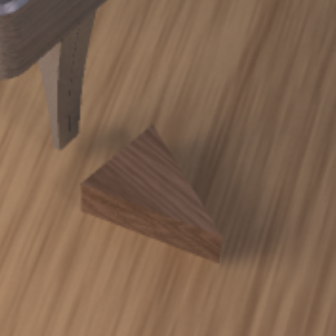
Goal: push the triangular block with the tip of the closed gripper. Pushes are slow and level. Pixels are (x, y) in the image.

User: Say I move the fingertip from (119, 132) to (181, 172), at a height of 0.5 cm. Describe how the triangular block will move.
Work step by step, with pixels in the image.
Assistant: In the image, it goes mostly right.
The center of mass is at (150, 194). Projected to the push's height, it's at (150, 202).
The push's line passes above the center of mass.
Pushing right, above the center of mass, turns it clockwise.
Answer: It slides, and turns clockwise by about 30° (seen from above).
